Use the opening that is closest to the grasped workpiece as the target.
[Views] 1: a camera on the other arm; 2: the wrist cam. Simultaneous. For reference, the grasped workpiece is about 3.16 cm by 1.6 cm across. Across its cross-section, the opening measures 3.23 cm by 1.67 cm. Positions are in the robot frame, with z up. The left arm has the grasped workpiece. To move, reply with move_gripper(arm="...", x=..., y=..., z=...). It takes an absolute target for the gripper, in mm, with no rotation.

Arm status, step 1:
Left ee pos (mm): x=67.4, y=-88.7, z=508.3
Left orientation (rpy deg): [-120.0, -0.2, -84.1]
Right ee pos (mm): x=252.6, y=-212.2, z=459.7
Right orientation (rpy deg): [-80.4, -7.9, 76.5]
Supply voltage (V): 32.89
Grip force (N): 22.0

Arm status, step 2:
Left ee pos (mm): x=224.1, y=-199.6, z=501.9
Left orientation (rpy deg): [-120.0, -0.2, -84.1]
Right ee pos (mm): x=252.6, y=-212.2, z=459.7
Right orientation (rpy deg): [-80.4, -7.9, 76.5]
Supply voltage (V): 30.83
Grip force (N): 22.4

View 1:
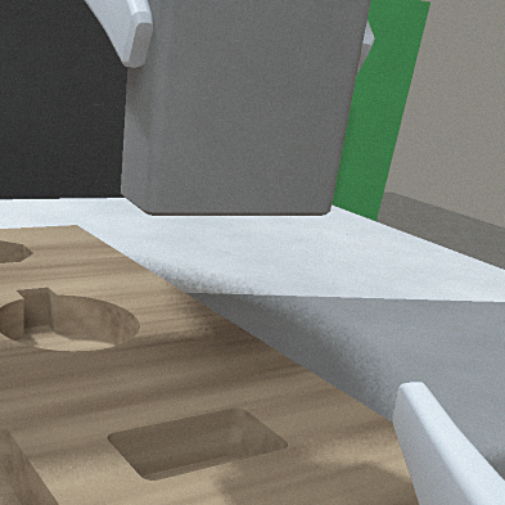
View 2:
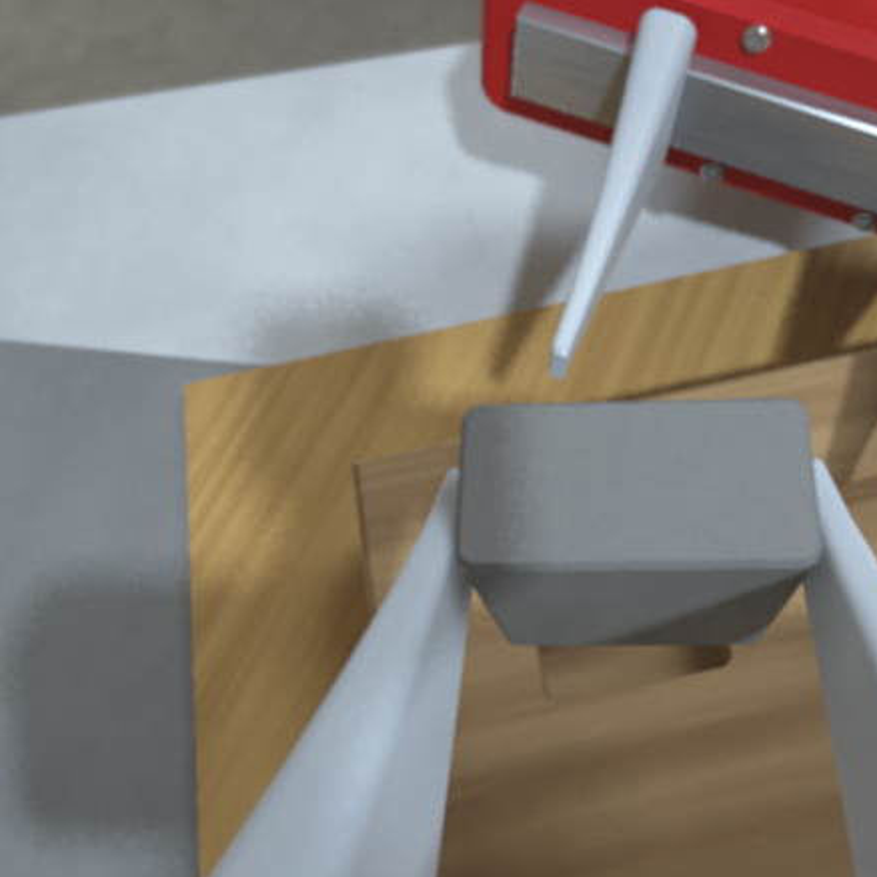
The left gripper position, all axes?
x=224.1, y=-199.6, z=501.9
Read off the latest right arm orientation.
[-80.4, -7.9, 76.5]
